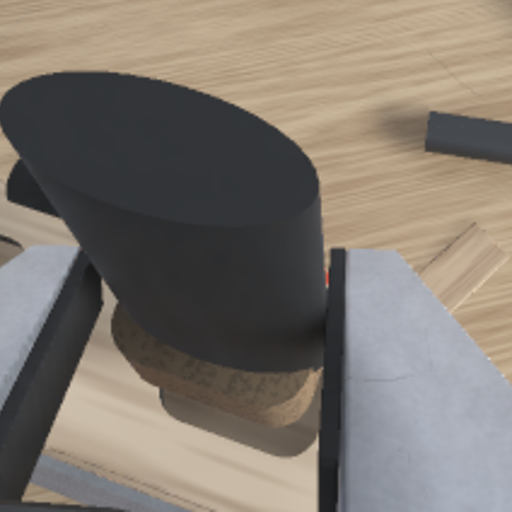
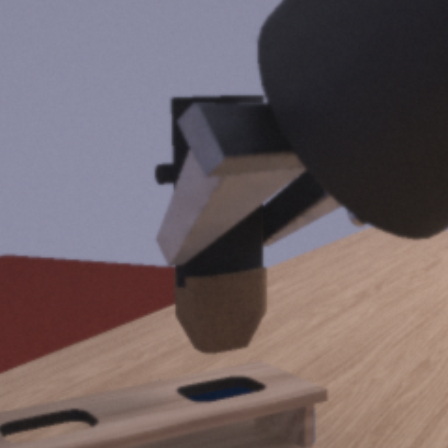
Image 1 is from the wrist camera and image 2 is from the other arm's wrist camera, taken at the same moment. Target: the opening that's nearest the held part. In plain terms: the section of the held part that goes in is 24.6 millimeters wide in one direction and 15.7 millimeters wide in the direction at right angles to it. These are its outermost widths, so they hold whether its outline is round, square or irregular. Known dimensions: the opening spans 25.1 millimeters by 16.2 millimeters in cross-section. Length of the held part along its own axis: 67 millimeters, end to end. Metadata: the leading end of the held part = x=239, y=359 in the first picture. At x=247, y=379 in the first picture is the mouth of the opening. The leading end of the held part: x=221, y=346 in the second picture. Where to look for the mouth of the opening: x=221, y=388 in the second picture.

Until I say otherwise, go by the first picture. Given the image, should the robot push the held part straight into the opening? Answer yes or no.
Yes. It's lined up and straight, so push it straight in.
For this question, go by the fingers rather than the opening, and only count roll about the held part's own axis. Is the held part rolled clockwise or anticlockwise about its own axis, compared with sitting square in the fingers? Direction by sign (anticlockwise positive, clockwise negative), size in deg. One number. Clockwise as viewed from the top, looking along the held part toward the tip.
-17
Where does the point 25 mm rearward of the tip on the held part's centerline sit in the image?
x=217, y=305
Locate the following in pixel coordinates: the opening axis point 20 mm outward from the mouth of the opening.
x=233, y=343
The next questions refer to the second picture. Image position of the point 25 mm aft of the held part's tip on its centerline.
x=220, y=259
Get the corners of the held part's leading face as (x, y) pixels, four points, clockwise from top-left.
x=190, y=347, x=234, y=339, x=252, y=346, x=207, y=354
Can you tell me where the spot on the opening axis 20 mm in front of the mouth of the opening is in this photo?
x=220, y=321
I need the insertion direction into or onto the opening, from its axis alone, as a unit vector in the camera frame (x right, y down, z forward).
[0.04, 0.95, 0.31]
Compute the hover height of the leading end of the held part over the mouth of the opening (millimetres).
12.6
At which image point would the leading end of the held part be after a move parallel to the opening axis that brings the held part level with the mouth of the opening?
x=221, y=388
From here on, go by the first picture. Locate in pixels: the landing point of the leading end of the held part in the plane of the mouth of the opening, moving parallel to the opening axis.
x=247, y=381
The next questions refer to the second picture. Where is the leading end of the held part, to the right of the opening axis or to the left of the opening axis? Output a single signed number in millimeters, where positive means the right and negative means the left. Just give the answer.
0.2
